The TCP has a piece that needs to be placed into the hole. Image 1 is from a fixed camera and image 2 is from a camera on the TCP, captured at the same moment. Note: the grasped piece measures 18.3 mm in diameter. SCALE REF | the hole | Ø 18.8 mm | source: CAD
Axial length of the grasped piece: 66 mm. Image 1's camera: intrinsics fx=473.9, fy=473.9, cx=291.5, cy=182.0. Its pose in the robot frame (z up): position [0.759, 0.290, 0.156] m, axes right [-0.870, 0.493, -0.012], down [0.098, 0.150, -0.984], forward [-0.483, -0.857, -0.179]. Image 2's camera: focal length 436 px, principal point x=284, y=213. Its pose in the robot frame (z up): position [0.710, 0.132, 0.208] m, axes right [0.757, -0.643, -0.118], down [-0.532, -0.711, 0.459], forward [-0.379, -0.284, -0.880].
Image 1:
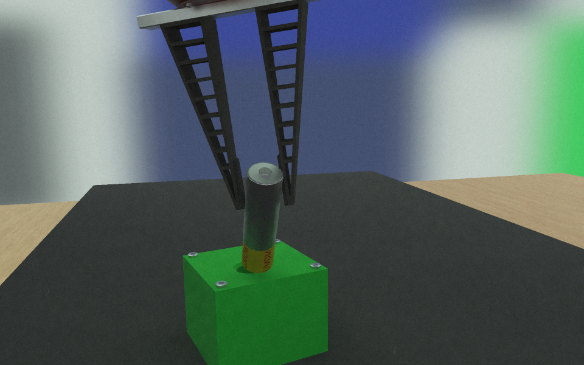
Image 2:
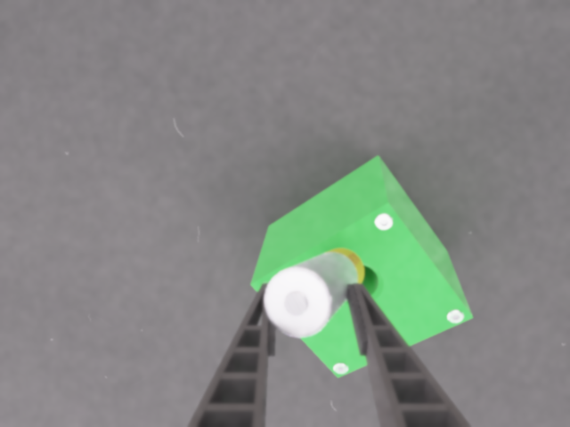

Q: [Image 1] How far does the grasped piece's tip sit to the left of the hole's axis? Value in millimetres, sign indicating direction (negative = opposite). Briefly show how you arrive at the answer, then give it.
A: Leading end at x=257, y=261, hole at x=251, y=266
Gap along the axis ≈ 8.1 mm
Pushed straight in, it lands at x=257, y=274
Its miss has a component of 6.0 px right
Scale that way ≈ 1.68 px/mm
Offset = 6.0 / 1.68 = 3.6 mm
So: -3.6
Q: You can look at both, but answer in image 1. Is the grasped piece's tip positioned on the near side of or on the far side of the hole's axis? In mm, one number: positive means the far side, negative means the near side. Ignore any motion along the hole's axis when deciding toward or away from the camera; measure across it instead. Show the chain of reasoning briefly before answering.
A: Image 1: leading end at x=257, y=261, hole at x=251, y=266
Image 2: leading end at x=341, y=270, hole at x=356, y=284
Let g be the gap along the axis, d the offset away from image 1's camera, and s the offset to the right in image 1
s ≈ 3.6 mm
In image 1 it looks 2.8 mm out along the axis: 0.94 g + 0.35 d = 2.8
In image 2 it looks -5.7 mm out along the axis: 0.6 g + 0.79 d + 0.13 s = -5.7
Solving: g = 8.2 mm, d = -14.0 mm
So: -14.0
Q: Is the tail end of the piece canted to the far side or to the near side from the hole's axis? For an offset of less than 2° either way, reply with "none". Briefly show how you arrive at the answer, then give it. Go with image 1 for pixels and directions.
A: If it were straight, the piece would be seen about 70° from end-on
It's seen about 42° from end-on
Its tail end leans 70 - 42 = 28° to the near side, so its leading end points to the far side
So: near side
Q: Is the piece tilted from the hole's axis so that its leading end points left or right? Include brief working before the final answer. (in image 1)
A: Leading end at x=257, y=261
50 mm back along its center line: x=263, y=195
If it were straight, that would be at x=255, y=176
The difference has a component of 6.8 px right
At about 1.86 px/mm, that's 6.8 / 1.86 = 3.7 mm
Its tail end leans asin(3.7 / 50) = 4° that way, so its leading end points left
So: left
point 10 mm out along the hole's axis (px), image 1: x=251, y=251
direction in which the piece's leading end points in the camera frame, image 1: [-0.10, 0.78, 0.62]
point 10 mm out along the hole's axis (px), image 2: x=357, y=299
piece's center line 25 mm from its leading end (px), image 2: x=328, y=279
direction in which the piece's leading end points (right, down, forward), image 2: [0.30, 0.00, 0.95]
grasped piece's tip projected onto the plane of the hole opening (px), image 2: x=341, y=259
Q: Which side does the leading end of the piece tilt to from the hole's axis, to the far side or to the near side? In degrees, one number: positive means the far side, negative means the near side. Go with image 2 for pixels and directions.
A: +27
